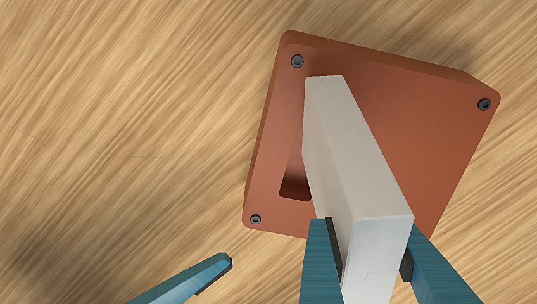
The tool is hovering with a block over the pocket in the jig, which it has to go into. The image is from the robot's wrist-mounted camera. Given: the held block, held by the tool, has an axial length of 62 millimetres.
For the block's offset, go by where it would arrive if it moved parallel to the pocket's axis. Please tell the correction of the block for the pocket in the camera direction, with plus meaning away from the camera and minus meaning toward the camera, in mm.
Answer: +19 mm
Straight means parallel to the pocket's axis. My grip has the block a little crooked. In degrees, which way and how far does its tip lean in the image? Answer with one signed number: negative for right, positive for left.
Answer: 2°
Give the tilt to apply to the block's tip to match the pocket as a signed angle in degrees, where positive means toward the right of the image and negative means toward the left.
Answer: +2°
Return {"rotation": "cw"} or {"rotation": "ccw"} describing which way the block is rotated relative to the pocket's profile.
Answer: {"rotation": "ccw"}
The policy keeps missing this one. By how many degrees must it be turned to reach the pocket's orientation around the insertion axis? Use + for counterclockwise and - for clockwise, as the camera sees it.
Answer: -14°
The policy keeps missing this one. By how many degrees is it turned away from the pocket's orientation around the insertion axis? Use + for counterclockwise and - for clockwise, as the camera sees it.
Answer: 14°
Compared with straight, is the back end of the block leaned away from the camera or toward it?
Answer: Away from the camera
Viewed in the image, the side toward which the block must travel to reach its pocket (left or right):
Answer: Left
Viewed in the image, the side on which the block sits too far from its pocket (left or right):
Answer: Right
